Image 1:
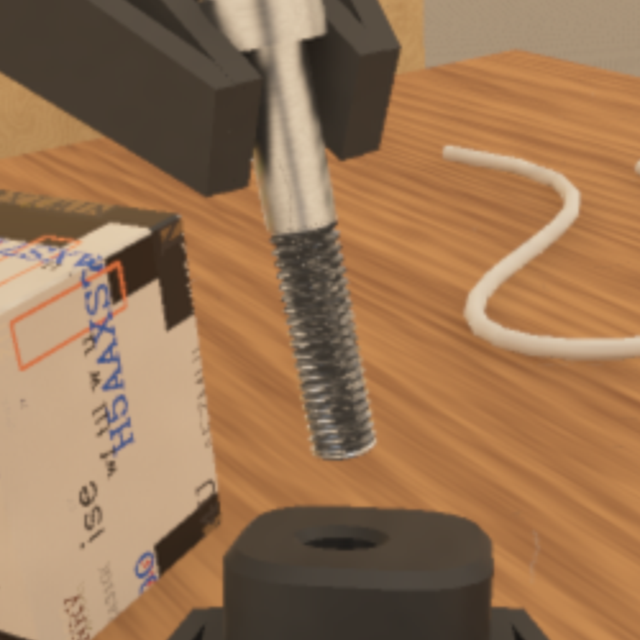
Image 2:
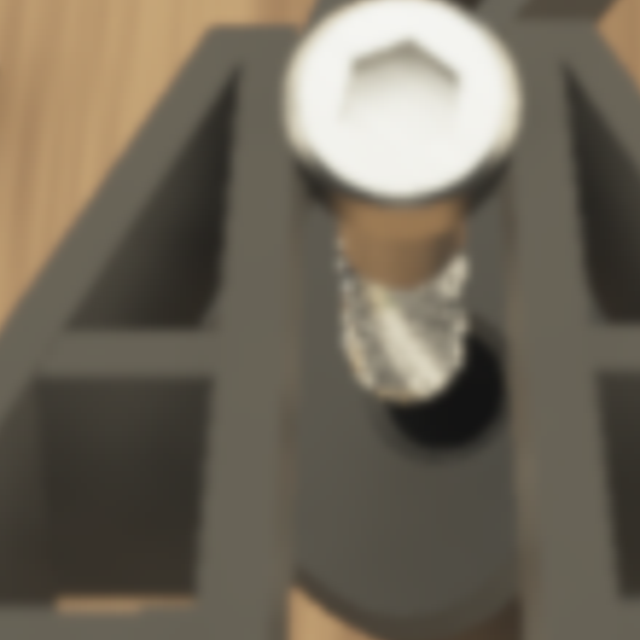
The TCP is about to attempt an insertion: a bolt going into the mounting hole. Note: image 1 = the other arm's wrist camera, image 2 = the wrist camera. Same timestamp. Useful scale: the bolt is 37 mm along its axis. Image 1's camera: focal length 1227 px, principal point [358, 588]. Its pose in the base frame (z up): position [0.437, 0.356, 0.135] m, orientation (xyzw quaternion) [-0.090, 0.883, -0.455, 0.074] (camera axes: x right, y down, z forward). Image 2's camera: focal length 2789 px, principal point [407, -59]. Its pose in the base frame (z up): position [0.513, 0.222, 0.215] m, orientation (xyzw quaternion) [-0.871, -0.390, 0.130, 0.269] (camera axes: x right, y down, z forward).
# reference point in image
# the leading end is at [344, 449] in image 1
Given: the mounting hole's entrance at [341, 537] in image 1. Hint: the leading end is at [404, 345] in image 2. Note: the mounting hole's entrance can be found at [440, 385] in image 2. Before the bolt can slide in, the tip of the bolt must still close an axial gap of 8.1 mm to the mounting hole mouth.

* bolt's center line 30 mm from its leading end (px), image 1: [276, 87]
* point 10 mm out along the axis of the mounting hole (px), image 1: [343, 426]
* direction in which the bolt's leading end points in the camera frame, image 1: [0.17, 0.88, 0.44]
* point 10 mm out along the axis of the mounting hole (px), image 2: [393, 342]
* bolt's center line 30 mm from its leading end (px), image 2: [402, 156]
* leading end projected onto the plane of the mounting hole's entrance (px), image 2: [441, 379]
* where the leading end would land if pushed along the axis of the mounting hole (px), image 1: [342, 537]
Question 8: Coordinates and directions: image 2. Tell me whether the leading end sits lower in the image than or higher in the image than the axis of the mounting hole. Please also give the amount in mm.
higher, 0.3 mm
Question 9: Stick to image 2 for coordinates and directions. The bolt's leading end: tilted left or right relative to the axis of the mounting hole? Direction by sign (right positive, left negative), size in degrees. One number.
-15
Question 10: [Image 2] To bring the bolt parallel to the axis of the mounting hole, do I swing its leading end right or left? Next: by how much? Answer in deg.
right, 15 deg
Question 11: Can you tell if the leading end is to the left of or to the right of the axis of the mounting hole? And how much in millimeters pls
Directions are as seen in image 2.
right, 0.1 mm
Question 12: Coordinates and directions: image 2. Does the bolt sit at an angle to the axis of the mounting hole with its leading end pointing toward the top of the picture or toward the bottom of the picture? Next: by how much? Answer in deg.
down, 1 deg
